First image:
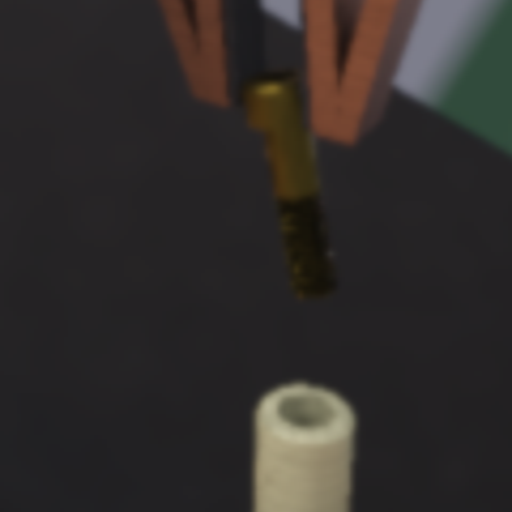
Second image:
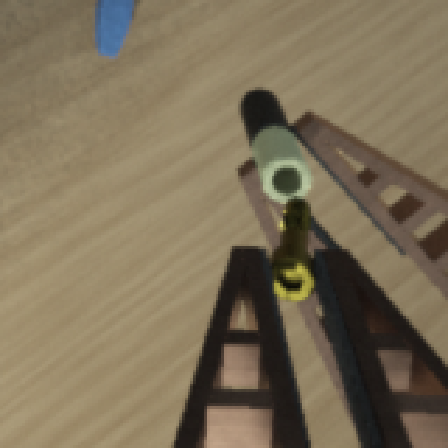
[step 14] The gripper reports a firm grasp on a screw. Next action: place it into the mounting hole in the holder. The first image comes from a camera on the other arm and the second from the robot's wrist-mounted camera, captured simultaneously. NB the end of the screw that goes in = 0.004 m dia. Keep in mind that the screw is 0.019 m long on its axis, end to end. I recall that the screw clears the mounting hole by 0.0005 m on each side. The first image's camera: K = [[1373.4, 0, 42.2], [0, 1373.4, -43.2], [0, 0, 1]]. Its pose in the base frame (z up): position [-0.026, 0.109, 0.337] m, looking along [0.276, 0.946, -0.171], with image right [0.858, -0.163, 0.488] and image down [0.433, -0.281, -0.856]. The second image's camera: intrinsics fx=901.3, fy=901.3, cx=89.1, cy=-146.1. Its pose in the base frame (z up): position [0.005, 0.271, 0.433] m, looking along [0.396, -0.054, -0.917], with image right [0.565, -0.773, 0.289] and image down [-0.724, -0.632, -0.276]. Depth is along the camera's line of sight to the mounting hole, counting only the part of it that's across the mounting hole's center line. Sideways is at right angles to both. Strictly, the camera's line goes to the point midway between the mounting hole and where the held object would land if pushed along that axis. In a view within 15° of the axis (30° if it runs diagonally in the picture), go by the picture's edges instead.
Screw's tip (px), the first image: (314, 290)
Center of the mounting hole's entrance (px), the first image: (306, 411)
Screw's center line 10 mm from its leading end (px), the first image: (294, 177)
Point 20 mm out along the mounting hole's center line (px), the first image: (317, 198)
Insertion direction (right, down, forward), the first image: [0.01, 0.96, 0.29]
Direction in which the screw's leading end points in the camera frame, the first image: [0.19, 0.97, 0.13]
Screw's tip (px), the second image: (297, 208)
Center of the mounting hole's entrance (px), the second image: (287, 180)
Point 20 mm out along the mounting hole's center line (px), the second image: (313, 250)
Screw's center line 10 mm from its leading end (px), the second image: (294, 244)
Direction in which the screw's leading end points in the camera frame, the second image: [0.27, -0.13, 0.95]
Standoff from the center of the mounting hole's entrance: 10.9 mm
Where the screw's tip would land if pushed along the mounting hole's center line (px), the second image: (284, 173)
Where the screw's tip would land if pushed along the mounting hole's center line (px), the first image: (308, 402)
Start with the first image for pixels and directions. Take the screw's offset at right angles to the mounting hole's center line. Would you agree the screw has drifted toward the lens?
No
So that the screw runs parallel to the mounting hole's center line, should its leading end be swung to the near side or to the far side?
Far side
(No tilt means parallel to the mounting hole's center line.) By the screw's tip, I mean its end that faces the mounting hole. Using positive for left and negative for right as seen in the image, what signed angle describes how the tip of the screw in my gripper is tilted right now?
-12°
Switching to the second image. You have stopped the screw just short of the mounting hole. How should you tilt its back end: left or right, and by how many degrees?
Right, 13°
